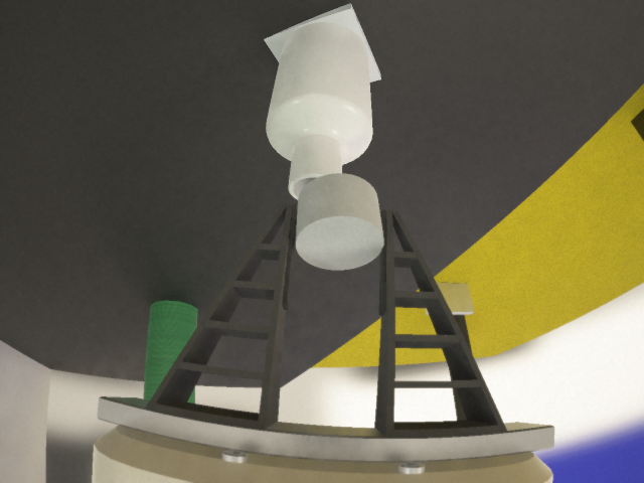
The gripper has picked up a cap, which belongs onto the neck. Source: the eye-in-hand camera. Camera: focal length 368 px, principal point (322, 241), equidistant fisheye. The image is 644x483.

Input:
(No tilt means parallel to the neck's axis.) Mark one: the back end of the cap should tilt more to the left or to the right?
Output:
left
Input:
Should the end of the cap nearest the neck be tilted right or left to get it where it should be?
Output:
right
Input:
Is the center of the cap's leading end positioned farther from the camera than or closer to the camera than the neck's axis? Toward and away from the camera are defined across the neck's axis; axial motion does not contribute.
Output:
closer
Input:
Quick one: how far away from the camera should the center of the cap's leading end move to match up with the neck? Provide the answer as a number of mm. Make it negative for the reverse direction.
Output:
14.3
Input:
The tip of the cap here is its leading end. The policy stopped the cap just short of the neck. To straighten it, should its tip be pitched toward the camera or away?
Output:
Its tip should be pitched toward the camera.
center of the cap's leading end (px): (337, 202)
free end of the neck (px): (314, 190)
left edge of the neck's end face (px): (288, 189)
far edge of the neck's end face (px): (314, 205)
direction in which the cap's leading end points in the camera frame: [-0.01, -0.79, 0.62]
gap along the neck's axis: 13.5 mm
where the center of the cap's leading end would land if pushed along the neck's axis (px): (338, 165)
